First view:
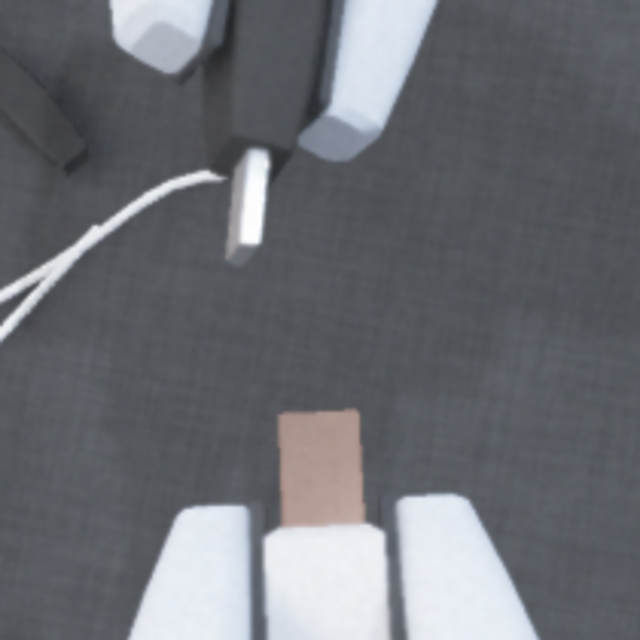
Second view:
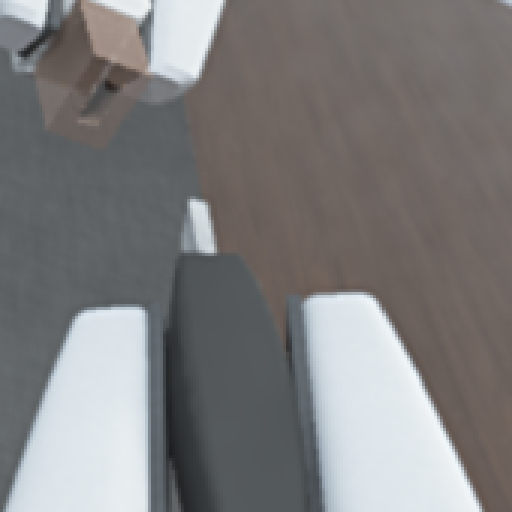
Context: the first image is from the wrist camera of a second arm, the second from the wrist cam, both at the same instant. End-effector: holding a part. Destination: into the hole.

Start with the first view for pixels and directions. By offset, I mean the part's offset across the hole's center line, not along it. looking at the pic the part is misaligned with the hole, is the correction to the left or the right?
to the right

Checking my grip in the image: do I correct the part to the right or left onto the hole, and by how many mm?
Right, 6.6 mm

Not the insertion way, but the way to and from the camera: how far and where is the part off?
1.7 mm too close to the camera

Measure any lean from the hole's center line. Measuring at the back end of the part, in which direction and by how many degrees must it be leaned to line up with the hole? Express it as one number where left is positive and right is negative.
+6.5°

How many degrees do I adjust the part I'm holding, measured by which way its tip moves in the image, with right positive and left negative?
6.5°

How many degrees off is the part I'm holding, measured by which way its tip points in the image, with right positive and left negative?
-6.5°
